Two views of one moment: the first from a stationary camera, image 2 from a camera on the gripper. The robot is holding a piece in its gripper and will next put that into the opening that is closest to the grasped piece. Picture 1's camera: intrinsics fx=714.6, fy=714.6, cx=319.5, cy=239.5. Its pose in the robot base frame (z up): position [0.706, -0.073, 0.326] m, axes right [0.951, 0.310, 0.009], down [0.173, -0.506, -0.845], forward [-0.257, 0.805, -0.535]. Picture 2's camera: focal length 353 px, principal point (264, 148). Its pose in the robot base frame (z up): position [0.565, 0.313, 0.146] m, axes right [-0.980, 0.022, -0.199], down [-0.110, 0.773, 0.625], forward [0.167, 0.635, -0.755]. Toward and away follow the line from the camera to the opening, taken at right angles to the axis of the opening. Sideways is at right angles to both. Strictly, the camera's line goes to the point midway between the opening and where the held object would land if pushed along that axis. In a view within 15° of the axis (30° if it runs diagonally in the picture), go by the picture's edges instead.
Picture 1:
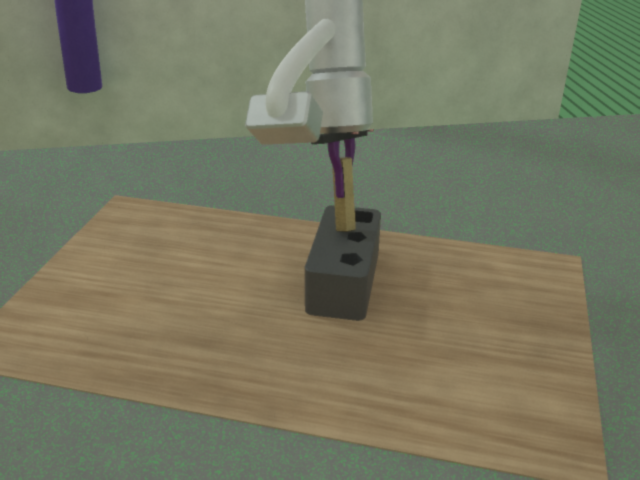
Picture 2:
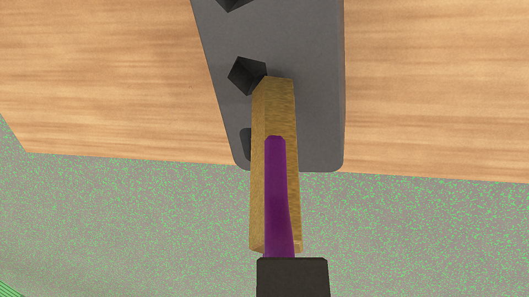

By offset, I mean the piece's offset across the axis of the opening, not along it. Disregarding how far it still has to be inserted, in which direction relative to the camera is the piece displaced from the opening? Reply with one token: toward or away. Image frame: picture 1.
away

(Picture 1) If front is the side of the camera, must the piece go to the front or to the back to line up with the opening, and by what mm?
To the front, 4.8 mm.

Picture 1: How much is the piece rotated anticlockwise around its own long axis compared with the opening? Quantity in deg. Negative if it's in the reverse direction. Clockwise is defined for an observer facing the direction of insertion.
-3

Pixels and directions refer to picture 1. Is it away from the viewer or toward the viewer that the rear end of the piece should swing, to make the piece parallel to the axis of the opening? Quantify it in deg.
toward, 21°

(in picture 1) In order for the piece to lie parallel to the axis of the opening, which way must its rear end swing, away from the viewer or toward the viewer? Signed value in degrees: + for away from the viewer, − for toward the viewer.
-21

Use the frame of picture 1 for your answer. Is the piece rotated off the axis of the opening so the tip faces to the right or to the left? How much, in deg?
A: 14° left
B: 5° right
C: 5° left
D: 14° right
B

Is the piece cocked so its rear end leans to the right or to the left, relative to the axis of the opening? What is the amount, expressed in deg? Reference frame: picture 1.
left, 5°

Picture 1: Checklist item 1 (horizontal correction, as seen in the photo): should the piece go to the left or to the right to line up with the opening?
Right
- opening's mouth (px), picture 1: (356, 236)
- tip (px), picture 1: (345, 230)
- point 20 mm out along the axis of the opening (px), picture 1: (357, 213)
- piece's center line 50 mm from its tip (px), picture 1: (341, 164)
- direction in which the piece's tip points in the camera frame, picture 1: [0.06, 0.98, 0.18]
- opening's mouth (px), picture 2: (249, 76)
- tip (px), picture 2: (274, 88)
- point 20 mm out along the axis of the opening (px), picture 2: (233, 107)
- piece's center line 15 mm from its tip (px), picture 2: (275, 124)
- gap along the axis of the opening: 2.4 mm
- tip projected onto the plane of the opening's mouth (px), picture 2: (276, 85)
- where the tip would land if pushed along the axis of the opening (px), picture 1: (345, 233)
